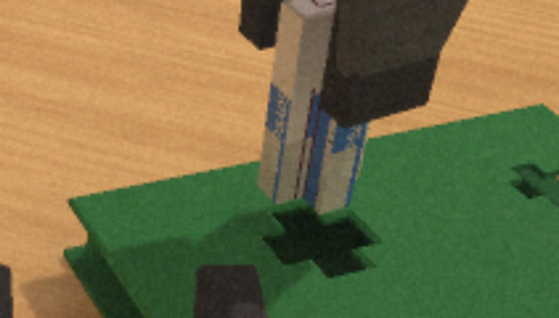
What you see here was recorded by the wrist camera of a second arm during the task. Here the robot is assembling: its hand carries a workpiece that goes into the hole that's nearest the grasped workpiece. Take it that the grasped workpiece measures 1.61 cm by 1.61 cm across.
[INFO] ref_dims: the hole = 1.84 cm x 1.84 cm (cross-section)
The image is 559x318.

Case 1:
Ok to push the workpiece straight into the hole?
No. Tilt the workpiece's tail end 5° right and 4° away from the camera, pivoting on its tip. Move the workpiece 4 mm right and 3 mm towards the camera. Then guide it straight in.
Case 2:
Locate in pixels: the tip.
(307, 184)
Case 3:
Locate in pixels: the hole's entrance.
(319, 236)
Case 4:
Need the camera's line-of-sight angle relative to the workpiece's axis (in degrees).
53°
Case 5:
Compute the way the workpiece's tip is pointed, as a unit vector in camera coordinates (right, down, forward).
[0.02, 0.71, 0.71]
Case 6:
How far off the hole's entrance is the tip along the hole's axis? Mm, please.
8 mm
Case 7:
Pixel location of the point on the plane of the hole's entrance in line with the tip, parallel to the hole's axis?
(297, 220)
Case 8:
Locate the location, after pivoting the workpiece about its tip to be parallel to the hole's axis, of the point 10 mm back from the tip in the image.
(321, 134)
